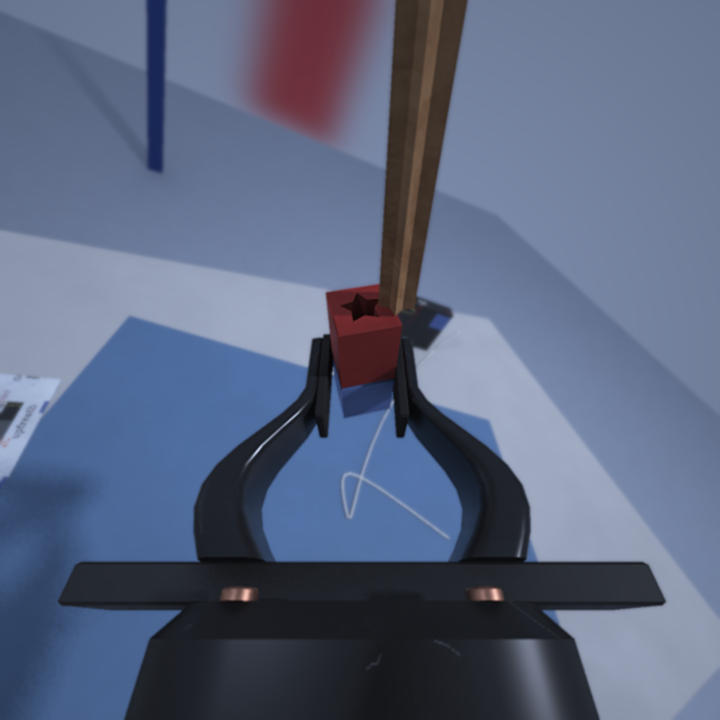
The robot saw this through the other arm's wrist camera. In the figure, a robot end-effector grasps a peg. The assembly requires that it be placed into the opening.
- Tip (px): [396, 303]
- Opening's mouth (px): [362, 306]
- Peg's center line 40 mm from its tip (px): [421, 86]
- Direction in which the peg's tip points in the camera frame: [0.00, 0.63, 0.78]
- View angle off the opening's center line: 47°
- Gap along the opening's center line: 0.1 mm
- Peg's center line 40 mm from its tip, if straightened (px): [421, 86]
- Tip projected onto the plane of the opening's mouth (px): [396, 303]
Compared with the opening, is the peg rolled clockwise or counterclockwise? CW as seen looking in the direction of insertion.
Counterclockwise
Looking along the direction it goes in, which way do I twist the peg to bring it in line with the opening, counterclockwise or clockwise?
Twist it 14° clockwise.
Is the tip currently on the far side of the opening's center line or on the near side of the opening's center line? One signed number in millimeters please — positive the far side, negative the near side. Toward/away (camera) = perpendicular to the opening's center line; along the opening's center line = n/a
1.9
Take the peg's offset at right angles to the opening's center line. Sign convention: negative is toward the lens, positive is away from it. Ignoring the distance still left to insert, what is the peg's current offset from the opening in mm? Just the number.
1.9
